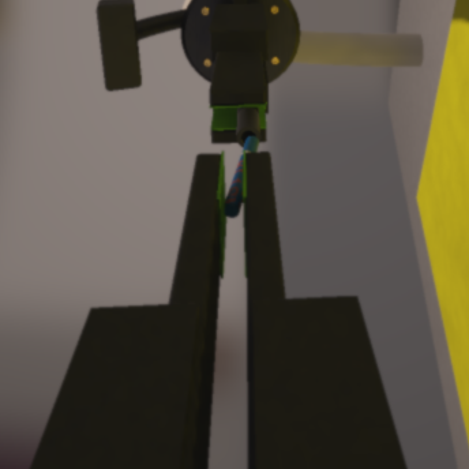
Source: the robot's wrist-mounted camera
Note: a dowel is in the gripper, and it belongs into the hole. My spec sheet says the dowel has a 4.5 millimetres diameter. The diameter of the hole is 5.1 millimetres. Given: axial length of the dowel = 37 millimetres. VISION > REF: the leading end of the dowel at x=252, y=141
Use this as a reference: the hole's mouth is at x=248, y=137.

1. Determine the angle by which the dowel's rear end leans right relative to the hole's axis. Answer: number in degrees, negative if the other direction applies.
-10
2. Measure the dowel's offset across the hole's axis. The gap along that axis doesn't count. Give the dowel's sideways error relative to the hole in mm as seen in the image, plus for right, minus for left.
+1.4 mm
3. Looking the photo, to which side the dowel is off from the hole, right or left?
Right
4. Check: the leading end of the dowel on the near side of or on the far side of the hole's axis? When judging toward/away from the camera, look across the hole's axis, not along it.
near side
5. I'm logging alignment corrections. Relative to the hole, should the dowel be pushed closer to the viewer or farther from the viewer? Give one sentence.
It should be pushed farther from the viewer.
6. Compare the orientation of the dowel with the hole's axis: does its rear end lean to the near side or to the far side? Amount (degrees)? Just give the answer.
0°
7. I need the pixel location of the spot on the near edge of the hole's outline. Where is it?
x=248, y=131
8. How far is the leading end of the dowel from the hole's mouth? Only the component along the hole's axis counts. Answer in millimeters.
8.3 mm
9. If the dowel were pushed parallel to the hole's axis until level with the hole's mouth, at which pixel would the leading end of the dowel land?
x=252, y=130
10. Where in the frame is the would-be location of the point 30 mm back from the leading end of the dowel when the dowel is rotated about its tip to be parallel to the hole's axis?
x=254, y=195
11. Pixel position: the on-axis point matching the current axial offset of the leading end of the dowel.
x=248, y=149
